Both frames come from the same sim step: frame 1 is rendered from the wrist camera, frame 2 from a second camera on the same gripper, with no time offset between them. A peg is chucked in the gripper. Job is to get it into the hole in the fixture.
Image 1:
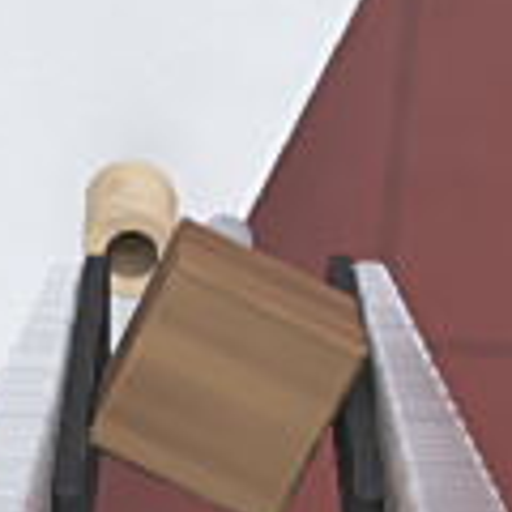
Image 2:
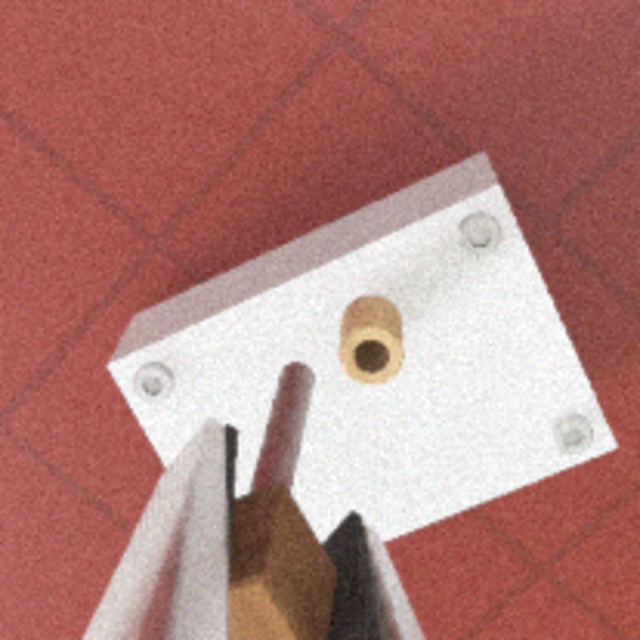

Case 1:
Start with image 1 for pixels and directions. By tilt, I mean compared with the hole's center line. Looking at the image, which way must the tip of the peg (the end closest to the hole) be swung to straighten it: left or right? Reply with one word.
left
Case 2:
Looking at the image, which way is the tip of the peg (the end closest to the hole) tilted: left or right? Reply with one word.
right
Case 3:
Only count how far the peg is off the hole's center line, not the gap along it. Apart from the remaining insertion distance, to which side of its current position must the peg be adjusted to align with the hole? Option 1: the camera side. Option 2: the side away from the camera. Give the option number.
2
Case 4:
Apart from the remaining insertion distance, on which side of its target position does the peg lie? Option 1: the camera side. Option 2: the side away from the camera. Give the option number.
1
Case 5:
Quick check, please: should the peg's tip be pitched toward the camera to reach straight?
Yes
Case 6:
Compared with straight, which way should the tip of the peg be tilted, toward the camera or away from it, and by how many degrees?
Toward the camera, 11.1°
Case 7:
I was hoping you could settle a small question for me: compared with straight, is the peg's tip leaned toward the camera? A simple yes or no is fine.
No
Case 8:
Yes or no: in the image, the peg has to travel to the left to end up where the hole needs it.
Yes
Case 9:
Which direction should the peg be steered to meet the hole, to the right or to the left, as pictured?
It should be steered to the left.
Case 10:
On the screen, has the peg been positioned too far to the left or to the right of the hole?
It has been positioned too far to the right.
